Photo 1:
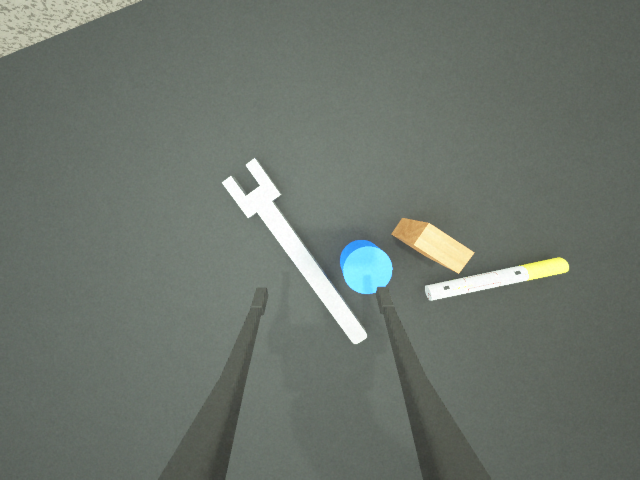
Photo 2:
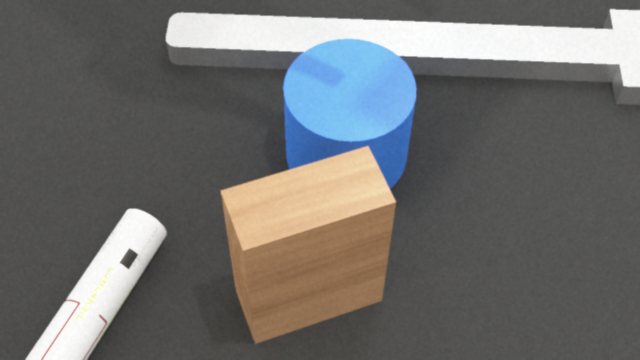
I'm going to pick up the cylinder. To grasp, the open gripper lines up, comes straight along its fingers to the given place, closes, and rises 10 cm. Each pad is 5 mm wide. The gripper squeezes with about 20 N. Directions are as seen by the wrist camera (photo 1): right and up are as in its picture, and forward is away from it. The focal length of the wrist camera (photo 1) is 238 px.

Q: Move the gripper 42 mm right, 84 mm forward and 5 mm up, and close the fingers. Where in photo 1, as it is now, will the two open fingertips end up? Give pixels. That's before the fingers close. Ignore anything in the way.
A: [329, 267] and [398, 267]

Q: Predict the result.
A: It's held firmly, and lifts cleanly.
